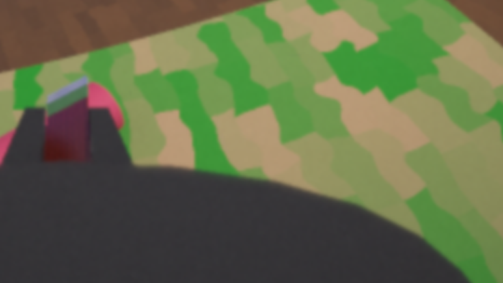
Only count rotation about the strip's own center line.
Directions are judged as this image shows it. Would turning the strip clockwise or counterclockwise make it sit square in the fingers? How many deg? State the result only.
31 deg clockwise
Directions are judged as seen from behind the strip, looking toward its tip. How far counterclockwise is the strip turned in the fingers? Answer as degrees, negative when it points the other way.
+31
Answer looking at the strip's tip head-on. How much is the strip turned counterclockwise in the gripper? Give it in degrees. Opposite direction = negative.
-31
